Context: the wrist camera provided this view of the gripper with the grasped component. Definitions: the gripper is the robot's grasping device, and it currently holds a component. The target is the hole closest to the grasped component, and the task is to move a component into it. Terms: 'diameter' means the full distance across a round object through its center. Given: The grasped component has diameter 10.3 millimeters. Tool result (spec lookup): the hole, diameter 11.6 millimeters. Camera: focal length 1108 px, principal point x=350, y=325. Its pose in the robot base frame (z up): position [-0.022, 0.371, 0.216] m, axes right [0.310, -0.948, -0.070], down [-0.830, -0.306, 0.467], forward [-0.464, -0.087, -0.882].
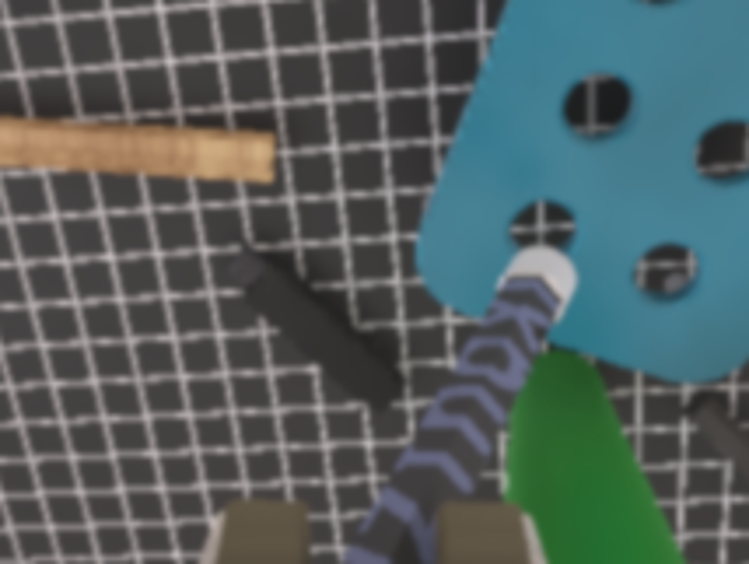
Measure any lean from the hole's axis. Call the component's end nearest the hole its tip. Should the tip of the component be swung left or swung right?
It should be swung left.
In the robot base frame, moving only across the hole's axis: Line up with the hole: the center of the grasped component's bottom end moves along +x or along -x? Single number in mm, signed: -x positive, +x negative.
1.9
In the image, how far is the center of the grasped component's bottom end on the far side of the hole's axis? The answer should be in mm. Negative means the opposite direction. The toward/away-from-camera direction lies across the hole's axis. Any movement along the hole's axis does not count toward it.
-3.1
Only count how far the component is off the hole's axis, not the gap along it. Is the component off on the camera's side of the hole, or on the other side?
the camera's side
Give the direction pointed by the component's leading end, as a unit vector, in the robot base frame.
[0.16, -0.28, -0.95]
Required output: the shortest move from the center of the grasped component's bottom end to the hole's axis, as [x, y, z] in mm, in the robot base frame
[-1.9, -2.8, 0.0]
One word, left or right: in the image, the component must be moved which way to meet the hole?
right
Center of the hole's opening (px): x=543, y=234
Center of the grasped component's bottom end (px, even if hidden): x=543, y=273
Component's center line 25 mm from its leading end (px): x=500, y=355
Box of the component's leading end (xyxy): [517, 249, 570, 297]
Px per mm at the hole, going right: 5.9
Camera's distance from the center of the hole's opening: 19.6 cm
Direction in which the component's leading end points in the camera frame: [0.38, -0.49, 0.79]
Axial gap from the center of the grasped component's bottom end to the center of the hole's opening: 22.0 mm
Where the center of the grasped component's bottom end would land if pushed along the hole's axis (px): x=533, y=219
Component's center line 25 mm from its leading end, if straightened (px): x=559, y=352
